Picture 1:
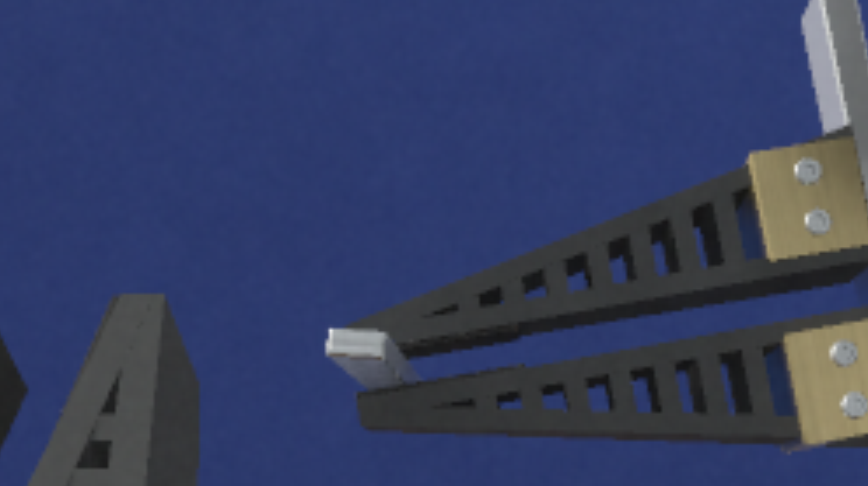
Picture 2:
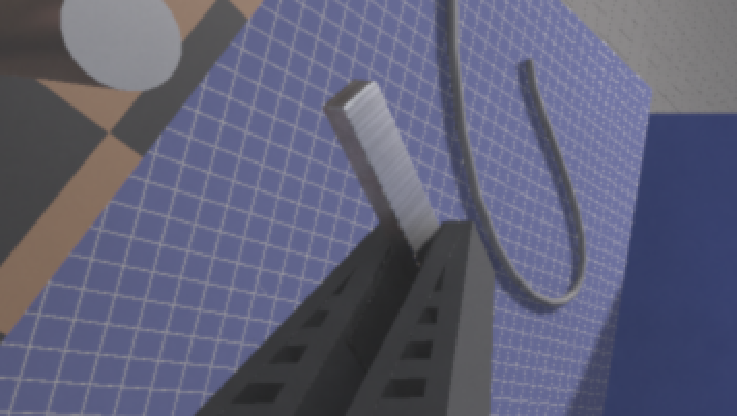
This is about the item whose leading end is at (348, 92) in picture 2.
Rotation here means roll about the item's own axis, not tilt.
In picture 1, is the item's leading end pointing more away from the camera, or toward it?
toward

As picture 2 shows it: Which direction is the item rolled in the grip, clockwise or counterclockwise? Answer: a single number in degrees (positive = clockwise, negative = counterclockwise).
14
